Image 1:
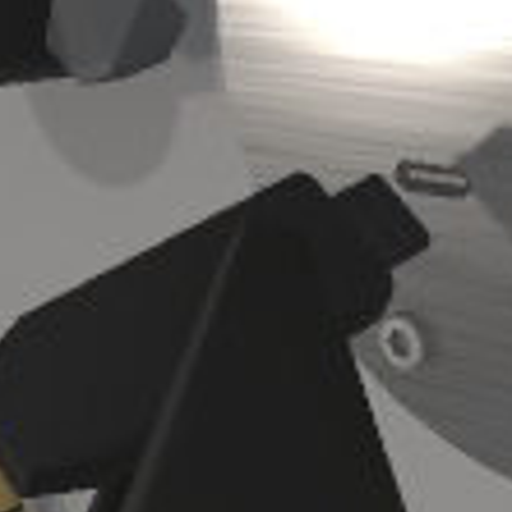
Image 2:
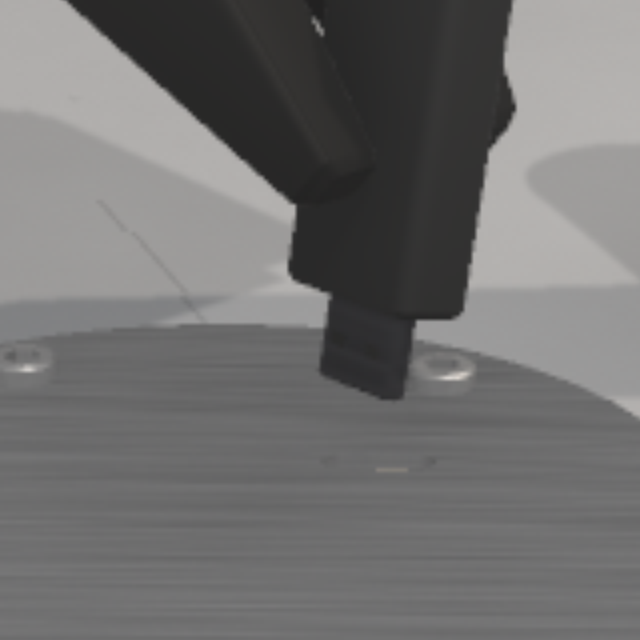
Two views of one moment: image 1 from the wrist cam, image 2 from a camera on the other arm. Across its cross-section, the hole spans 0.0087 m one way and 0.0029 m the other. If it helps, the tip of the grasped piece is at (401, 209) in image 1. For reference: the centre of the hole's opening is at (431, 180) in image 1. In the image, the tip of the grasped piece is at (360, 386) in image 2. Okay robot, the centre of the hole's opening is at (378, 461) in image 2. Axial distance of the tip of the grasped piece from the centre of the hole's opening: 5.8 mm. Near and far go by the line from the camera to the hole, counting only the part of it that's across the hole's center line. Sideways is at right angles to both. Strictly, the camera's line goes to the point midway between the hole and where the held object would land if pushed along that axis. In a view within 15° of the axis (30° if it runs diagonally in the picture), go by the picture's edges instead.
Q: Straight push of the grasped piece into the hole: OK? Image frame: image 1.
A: No. Tilt the grasped piece's tail end 6.1° up in the image and 12.7° towards the camera, pivoting on its tip. Turn it 42.6° counterclockwise, as seen from its tail end. Move the grasped piece 1 mm up in the image and 1 mm away from the camera. Then guide it straight in.
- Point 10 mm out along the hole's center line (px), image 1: (357, 209)
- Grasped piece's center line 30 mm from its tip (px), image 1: (114, 371)
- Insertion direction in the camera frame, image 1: [0.66, -0.14, 0.74]
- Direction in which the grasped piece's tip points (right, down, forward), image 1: [0.74, -0.31, 0.59]
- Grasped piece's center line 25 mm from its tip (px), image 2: (409, 62)
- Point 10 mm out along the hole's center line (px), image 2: (375, 340)
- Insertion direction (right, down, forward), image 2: [-0.07, 0.88, 0.47]
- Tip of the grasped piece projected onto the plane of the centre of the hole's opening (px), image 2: (362, 455)
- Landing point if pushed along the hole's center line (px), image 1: (443, 192)
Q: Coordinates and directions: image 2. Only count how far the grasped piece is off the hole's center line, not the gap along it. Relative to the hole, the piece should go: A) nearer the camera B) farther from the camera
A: A
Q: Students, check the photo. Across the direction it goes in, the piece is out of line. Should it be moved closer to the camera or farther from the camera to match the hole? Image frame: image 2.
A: Closer
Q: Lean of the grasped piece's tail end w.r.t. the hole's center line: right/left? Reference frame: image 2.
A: Right
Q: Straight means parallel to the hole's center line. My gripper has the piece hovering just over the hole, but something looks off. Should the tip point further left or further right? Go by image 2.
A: Further right.
